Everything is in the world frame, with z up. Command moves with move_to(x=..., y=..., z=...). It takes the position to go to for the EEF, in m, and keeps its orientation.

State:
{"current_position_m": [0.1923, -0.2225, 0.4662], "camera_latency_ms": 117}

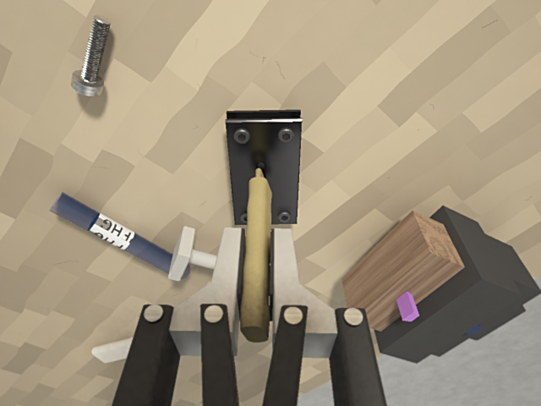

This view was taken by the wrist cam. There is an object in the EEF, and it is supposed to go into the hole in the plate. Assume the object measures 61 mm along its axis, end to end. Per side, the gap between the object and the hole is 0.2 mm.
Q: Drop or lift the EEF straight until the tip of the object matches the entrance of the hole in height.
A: move_to(x=0.1923, y=-0.2225, z=0.4644)
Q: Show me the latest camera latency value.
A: 117 ms
